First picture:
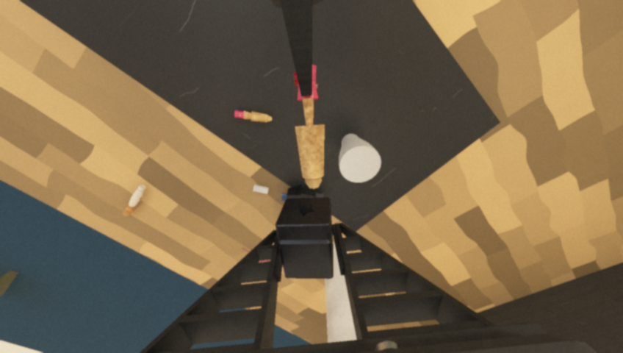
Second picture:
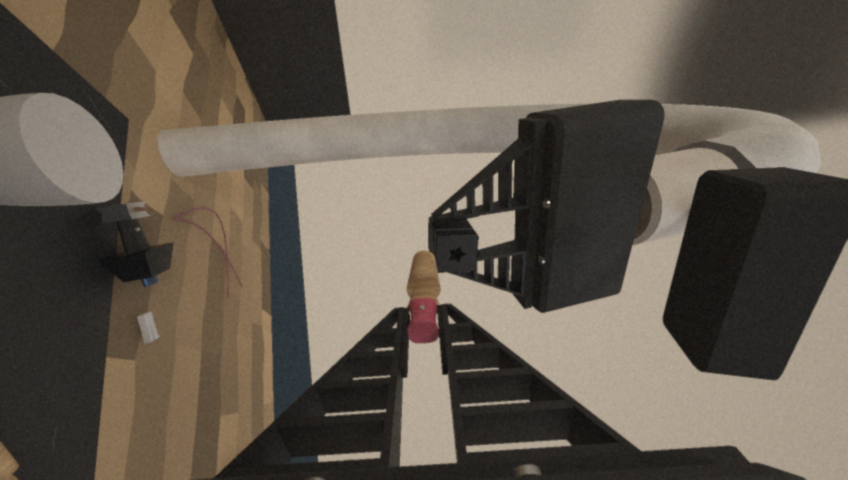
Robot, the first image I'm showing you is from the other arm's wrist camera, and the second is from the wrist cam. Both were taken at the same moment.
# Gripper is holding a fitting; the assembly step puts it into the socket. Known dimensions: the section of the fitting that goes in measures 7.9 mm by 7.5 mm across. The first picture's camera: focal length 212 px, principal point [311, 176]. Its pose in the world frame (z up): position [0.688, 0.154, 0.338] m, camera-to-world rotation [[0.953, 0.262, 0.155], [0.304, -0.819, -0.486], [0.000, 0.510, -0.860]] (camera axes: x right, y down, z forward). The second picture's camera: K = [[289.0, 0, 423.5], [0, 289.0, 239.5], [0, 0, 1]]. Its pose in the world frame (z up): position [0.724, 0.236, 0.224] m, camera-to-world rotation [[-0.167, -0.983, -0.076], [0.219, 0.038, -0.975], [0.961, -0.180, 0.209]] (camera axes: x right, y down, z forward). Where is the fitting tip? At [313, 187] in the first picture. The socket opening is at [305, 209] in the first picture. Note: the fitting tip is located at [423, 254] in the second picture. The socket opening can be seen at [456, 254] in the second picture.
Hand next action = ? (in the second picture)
Tilt the fitting's rear end 7 degrees right and 3 degrees away from the camera, pivoting on its tip. Turn it 6 degrees clockwise, as seen from its rear end. Shift the fitting 15.1 mm right and 8.1 mm away from the camera. Then slide it straight in.
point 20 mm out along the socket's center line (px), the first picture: [299, 164]
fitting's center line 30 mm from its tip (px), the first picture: [309, 124]
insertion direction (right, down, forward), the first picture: [0.09, 0.92, 0.38]
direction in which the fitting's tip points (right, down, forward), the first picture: [0.07, 0.96, 0.26]
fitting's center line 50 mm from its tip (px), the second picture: [423, 326]
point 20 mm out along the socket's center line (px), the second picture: [467, 276]
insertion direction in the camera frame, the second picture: [-0.13, -0.44, 0.89]
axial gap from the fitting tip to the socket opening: 2.0 mm
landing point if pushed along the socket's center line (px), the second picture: [423, 252]
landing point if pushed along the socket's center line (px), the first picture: [314, 191]

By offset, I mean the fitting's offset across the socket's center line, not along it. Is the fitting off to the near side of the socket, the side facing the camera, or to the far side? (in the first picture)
far

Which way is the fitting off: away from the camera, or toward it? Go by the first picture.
away
